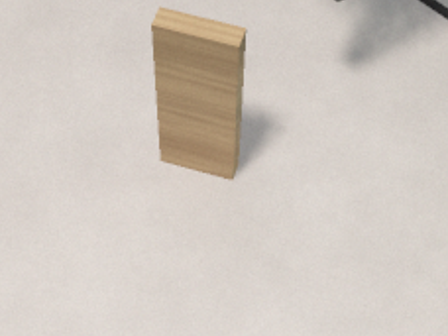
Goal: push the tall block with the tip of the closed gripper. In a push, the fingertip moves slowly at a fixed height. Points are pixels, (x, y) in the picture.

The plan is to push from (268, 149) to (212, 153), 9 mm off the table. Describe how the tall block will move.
It slides, and turns clockwise by about 20° (seen from above).
